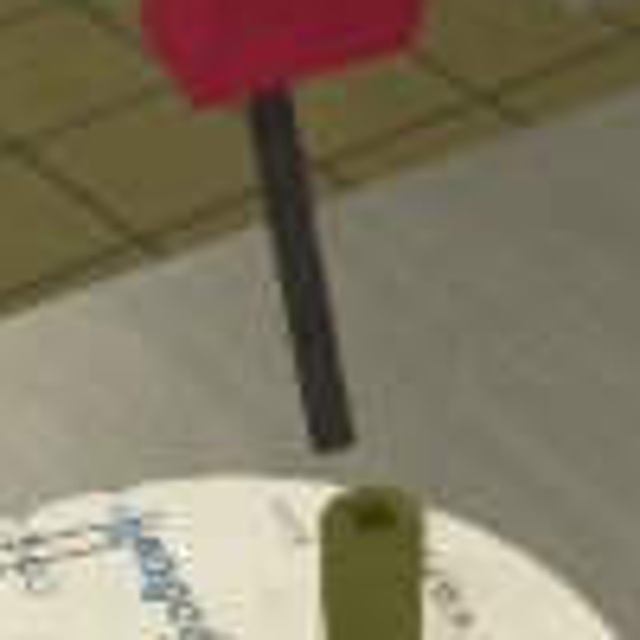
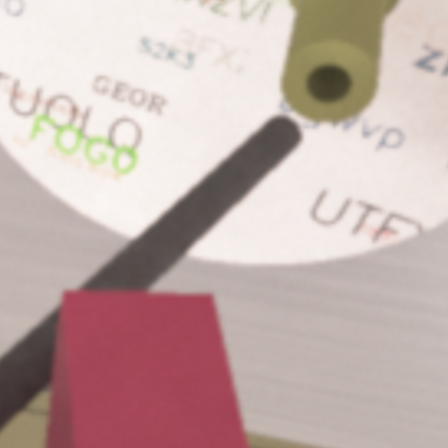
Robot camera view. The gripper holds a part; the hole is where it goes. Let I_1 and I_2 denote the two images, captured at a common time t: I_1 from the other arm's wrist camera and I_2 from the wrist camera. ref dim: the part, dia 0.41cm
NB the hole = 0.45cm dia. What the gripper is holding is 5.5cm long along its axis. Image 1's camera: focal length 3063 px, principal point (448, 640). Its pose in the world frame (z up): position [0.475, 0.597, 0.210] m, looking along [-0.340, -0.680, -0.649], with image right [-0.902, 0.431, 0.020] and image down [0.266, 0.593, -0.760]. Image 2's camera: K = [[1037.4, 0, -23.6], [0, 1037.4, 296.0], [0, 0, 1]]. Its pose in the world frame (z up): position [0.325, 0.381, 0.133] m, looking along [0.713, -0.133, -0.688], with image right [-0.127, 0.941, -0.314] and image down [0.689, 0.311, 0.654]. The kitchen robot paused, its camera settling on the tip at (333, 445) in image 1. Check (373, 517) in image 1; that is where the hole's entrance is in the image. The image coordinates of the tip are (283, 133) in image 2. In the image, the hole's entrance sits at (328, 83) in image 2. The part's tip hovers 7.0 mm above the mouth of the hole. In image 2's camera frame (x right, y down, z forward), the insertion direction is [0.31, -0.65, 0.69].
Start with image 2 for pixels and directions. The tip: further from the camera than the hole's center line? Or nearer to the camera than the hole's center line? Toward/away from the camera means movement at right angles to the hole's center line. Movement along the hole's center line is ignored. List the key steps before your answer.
Image 2: tip at (283, 133), hole at (328, 83)
Image 1: tip at (333, 445), hole at (373, 517)
Let g be the gap along the axis, d the offset away from image 2's camera, and s the offset to the right in image 2
s ≈ -3.5 mm
In image 2 it looks 5.2 mm out along the axis: 0.5 g + 0.86 d + 0.03 s = 5.2
In image 1 it looks 6.5 mm out along the axis: 0.79 g - 0.36 d - 0.5 s = 6.5
Solving: g = 7.0 mm, d = 2.1 mm
Final answer: further

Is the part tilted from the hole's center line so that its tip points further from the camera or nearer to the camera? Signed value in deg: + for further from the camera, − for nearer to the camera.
3
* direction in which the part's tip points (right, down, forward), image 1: [0.16, 0.91, 0.37]
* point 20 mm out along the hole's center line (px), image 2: (310, 198)
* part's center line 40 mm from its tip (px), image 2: (45, 352)
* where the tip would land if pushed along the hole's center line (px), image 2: (290, 96)
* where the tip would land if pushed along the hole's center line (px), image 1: (333, 505)

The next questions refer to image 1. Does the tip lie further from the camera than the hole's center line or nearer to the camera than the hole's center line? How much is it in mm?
further, 1.7 mm

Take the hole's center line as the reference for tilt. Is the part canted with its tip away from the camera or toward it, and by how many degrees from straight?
Tip toward the camera, 19°
